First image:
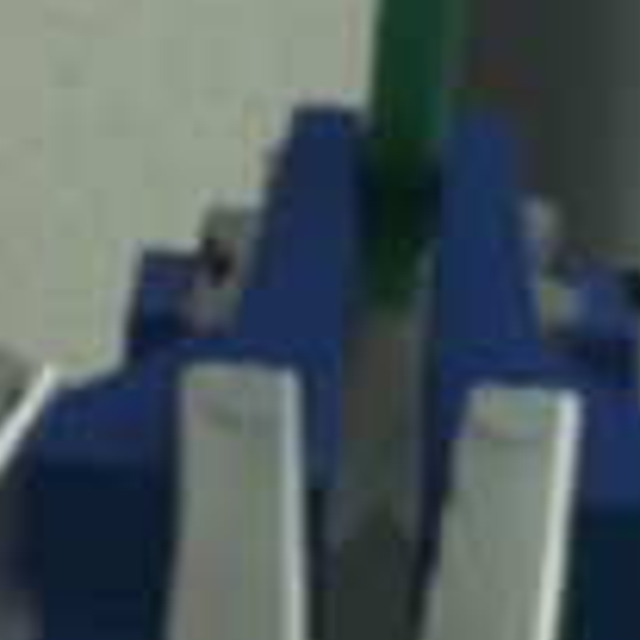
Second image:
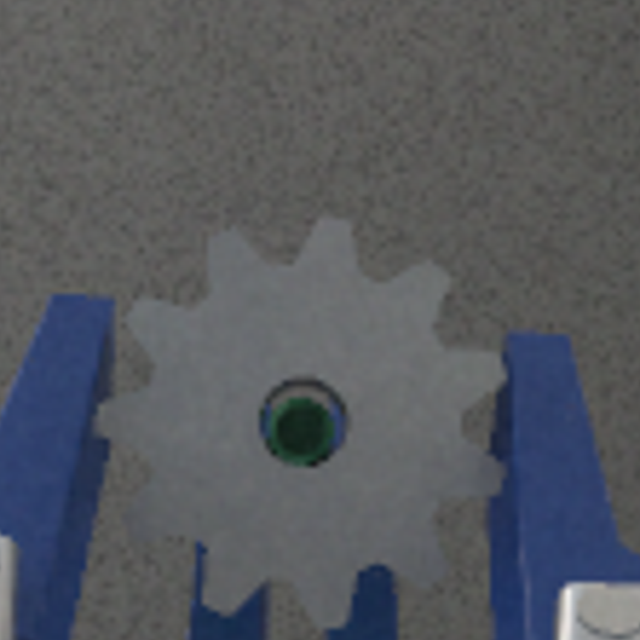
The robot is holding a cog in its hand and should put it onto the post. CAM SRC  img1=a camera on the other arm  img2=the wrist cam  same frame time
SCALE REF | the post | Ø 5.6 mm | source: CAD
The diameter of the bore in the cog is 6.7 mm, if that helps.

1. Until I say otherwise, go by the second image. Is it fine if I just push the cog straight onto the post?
Yes. It's lined up and straight, so guide it straight on.
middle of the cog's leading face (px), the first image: (384, 283)
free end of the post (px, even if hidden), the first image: (387, 285)
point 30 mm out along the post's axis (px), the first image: (368, 453)
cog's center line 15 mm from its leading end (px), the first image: (374, 374)
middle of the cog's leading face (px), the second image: (302, 427)
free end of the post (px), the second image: (300, 430)
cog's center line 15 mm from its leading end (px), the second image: (303, 422)
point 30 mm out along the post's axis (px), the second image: (301, 420)
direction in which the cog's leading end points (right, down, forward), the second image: [-0.02, 0.13, 0.99]
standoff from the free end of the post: 0 mm
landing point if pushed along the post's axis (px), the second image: (302, 427)
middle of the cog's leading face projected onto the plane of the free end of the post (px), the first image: (384, 282)
